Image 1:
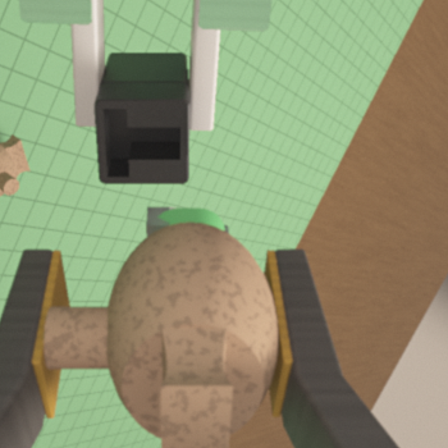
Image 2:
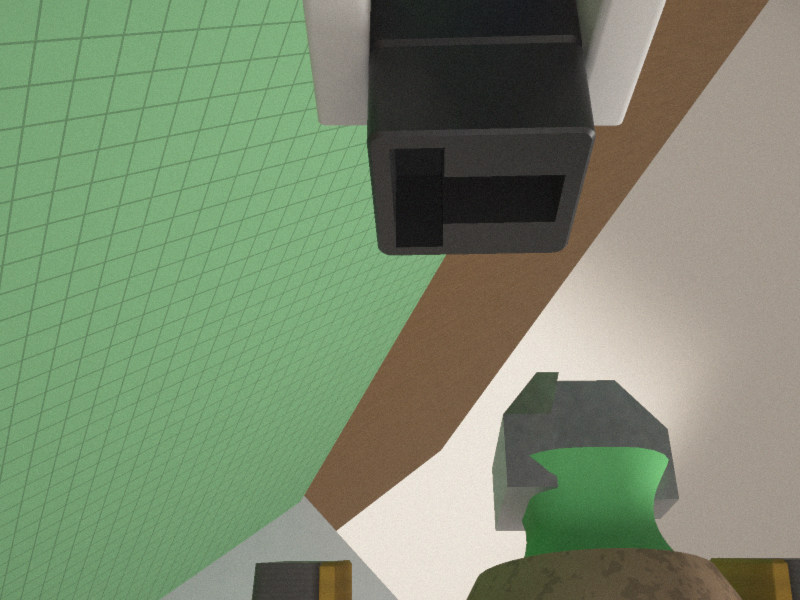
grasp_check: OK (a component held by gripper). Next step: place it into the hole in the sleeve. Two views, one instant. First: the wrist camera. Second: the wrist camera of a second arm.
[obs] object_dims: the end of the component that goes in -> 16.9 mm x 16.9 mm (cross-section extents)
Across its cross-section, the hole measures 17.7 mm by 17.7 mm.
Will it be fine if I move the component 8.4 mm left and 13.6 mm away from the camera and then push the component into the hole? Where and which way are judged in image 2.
Not yet. That move goes the wrong way. Move the component 8.4 mm left and 13.6 mm toward the camera. Then slide it straight in.
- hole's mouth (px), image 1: (142, 143)
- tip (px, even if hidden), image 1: (187, 225)
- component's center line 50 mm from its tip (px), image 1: (193, 398)
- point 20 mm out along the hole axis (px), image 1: (138, 184)
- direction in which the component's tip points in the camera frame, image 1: [-0.01, -0.50, 0.87]
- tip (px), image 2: (571, 387)
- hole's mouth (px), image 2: (476, 200)
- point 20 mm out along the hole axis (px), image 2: (485, 374)
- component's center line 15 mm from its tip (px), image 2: (586, 526)
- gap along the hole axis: 16.3 mm
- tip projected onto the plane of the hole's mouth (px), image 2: (557, 260)
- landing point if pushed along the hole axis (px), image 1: (185, 189)
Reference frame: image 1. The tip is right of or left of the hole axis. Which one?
right
